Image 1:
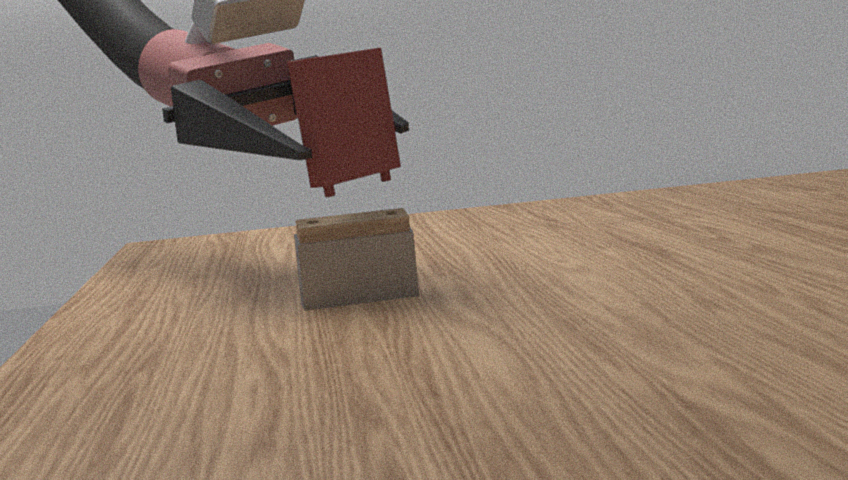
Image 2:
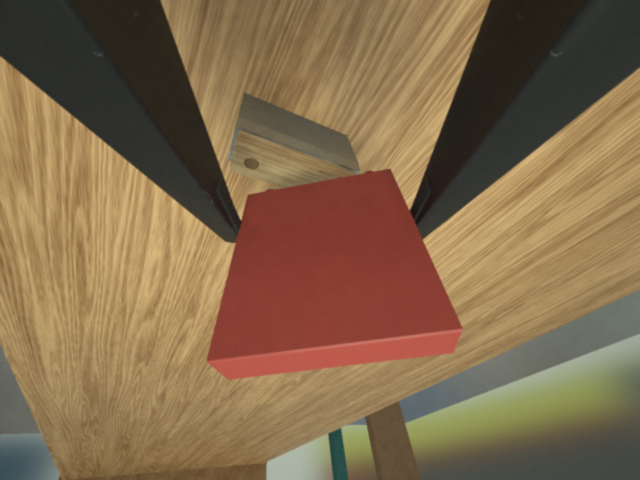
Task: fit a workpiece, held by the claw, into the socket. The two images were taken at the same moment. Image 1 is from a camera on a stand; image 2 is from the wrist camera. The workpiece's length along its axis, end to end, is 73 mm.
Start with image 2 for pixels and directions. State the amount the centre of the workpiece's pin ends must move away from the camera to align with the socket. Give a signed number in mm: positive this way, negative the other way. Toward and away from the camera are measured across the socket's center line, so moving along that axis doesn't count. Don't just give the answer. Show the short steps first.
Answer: Image 2: tip at [319, 185], socket at [296, 178]
Image 1: tip at [359, 188], socket at [352, 217]
Let g be the gap along the axis, d the offset away from image 2's camera, and s the offset to the right in image 2
s ≈ 10.3 mm
In image 2 it looks 2.7 mm out along the axis: 0.67 g + 0.74 d - 0.04 s = 2.7
In image 1 it looks 15.4 mm out along the axis: 0.96 g - 0.24 d + 0.15 s = 15.4
Solving: g = 12.6 mm, d = -7.2 mm
Answer: 7.2

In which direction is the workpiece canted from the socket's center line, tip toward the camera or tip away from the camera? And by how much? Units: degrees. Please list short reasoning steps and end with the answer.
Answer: If it were straight, the workpiece would be seen about 44° from end-on
It's seen about 33° from end-on
Its rear end leans 44 - 33 = 11° toward the camera, so its tip points away from the camera
Answer: away, 11 deg

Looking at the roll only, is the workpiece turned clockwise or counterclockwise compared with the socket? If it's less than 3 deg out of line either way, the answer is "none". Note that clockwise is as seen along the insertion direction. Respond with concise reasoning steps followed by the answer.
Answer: Across its tip, its midline runs from [264, 194] to [375, 174]
Matched to the socket, that would run from [264, 164] to [367, 203]
So it's rolled about 36° counterclockwise
Answer: counterclockwise

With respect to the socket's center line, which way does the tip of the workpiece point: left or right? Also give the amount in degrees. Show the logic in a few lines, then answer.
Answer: Tip at [319, 185]
50 mm back along its center line: [326, 279]
If it were straight, that would be at [326, 294]
The difference has a component of 0.2 px left
At about 3.24 px/mm, that's 0.2 / 3.24 = 0.1 mm
Its rear end leans asin(0.1 / 50) = 0° that way
Answer: 0 deg

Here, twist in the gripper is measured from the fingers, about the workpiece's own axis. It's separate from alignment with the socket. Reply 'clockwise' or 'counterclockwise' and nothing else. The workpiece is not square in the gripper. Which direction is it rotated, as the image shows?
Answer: counterclockwise

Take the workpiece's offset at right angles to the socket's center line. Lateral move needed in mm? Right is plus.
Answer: -10.3 mm

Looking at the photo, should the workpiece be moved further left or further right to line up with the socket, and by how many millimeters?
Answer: Further left, 10.3 mm
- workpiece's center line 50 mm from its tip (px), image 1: [343, 97]
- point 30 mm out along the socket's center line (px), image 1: [348, 163]
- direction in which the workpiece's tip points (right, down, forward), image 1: [0.16, 0.97, 0.16]
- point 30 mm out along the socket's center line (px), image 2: [295, 228]
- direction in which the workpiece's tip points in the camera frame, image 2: [-0.05, -0.69, 0.72]
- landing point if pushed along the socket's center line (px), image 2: [318, 165]
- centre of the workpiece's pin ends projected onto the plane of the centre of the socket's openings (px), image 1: [360, 210]

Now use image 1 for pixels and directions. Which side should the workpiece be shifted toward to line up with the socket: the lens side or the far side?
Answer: the lens side
